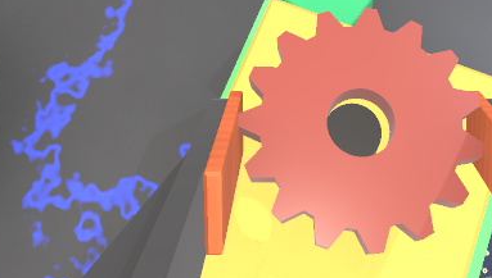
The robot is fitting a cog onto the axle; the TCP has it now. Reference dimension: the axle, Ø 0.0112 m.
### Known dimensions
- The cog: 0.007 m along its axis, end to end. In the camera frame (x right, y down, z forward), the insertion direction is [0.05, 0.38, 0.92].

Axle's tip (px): (352, 132)
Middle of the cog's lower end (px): (357, 130)
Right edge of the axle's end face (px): (381, 131)
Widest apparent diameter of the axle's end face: 59 px
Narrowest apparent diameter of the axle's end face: 57 px
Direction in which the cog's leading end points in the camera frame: [0.00, 0.39, 0.92]
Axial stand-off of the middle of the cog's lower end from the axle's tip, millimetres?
Can't tell exactly from nearly end-on: roughly 3 to 17 mm. A look from the side would settle it.
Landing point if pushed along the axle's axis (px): (355, 139)
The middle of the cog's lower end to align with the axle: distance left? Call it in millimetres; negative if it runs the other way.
0.6
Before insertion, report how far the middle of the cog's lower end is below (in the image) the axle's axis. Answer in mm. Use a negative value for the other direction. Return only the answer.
1.4
